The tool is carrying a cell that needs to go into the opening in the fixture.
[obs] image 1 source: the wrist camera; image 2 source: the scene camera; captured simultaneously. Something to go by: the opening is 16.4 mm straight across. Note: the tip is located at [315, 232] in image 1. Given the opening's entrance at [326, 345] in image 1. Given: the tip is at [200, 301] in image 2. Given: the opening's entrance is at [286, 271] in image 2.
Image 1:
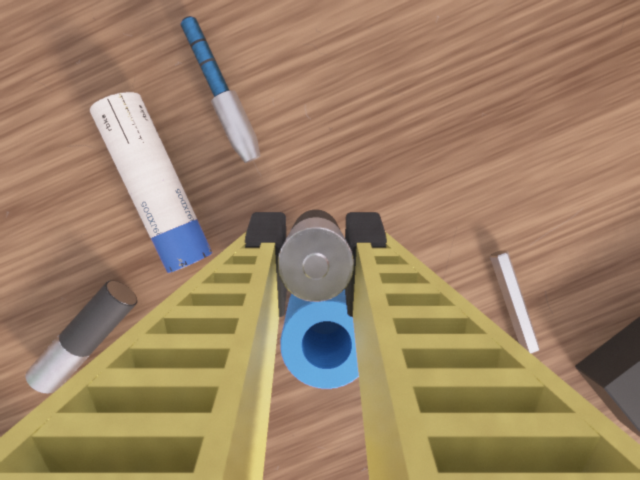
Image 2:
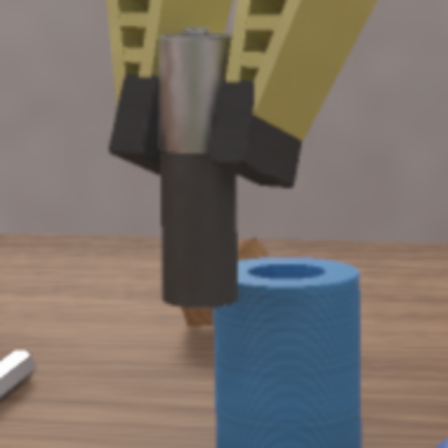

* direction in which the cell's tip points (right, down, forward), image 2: [0.02, 1.00, 0.06]
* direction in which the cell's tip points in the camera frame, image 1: [0.00, -0.13, 0.99]
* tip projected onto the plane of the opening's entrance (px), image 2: [200, 307]
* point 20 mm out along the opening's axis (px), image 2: [285, 175]
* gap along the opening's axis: 1.2 mm
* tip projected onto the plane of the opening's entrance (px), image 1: [315, 232]

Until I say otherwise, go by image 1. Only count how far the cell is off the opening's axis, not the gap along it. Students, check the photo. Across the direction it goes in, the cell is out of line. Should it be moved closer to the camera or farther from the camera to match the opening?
Farther

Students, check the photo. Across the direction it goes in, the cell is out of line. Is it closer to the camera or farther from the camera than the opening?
Closer
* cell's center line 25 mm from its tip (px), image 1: [315, 244]
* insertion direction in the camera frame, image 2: [0.02, 1.00, 0.06]
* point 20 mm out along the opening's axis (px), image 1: [328, 374]

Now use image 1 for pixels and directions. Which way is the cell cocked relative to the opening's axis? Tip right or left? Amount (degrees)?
0.0 deg

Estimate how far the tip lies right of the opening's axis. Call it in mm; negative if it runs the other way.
-1.6
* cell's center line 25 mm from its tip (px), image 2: [198, 168]
